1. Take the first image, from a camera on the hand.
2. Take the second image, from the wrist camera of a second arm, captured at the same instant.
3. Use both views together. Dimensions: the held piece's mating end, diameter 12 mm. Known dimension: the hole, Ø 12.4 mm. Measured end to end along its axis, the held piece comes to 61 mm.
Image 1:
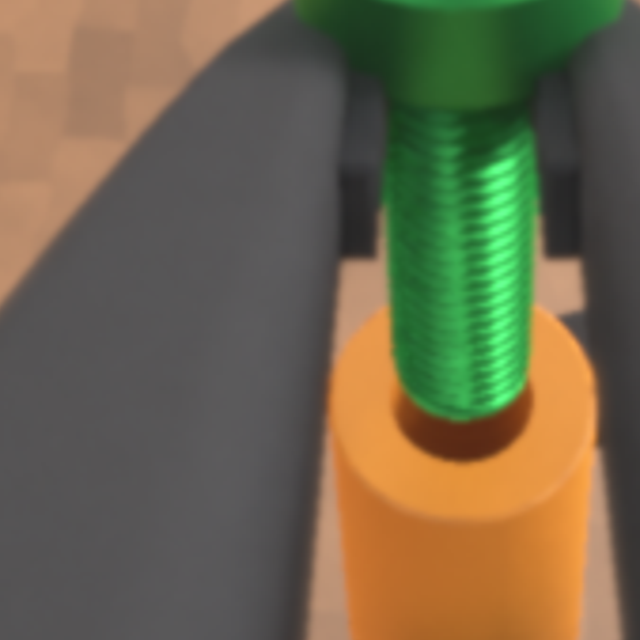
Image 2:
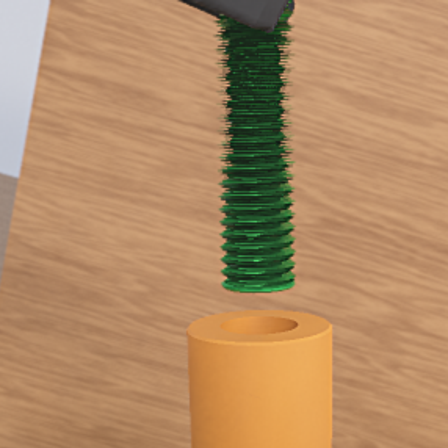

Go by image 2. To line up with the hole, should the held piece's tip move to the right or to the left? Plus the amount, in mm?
0.0 mm
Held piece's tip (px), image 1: [461, 359]
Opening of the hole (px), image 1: [461, 397]
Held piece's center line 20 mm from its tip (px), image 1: [460, 225]
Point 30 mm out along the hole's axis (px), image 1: [459, 197]
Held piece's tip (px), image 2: [258, 286]
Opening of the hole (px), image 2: [259, 325]
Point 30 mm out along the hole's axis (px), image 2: [255, 129]
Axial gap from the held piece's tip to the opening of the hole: 6.2 mm
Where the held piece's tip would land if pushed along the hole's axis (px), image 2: [259, 325]
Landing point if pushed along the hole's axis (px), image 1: [461, 397]
